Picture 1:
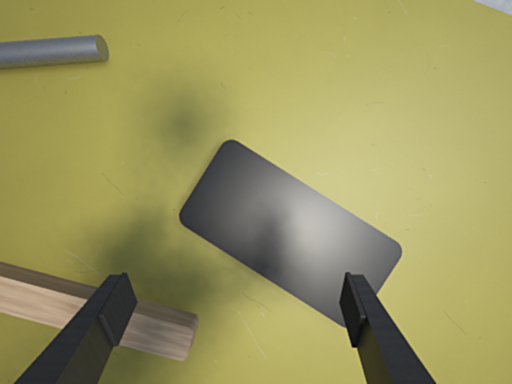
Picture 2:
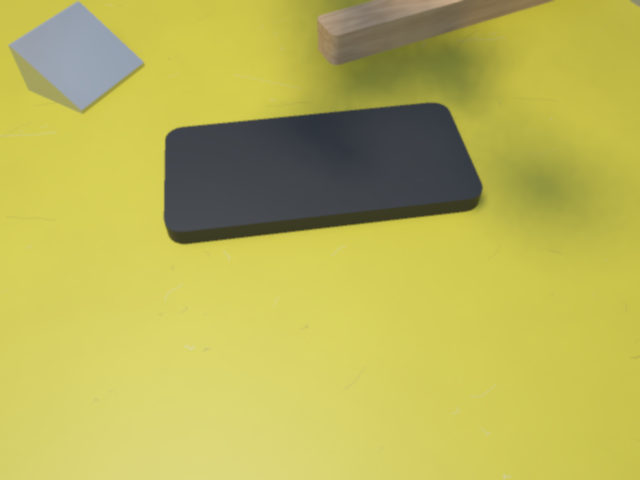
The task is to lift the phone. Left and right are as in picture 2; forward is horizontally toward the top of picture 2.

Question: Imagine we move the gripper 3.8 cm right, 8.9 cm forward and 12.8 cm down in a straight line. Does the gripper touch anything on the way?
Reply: Yes
